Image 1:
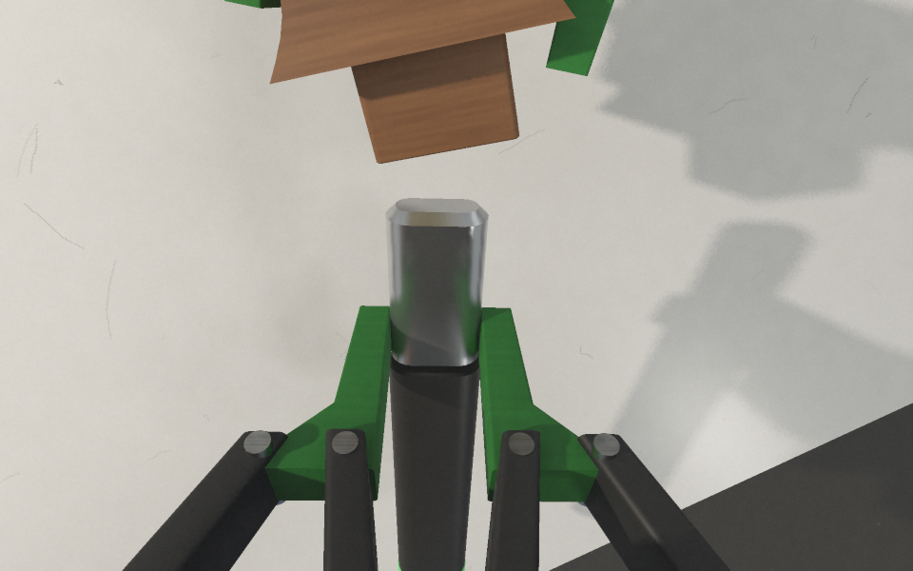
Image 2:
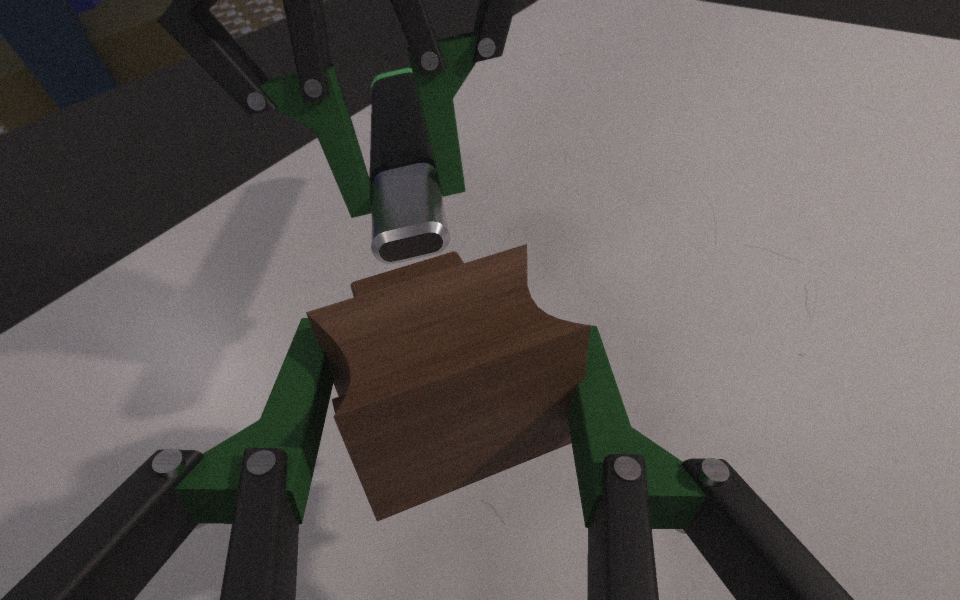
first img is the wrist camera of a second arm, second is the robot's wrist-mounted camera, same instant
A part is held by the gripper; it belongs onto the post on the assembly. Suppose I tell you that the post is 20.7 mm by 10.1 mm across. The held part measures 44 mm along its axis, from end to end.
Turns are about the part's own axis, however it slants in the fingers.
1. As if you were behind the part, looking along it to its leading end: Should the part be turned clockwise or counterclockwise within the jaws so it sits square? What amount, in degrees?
clockwise, 7 degrees
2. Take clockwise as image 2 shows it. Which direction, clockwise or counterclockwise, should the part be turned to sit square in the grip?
clockwise
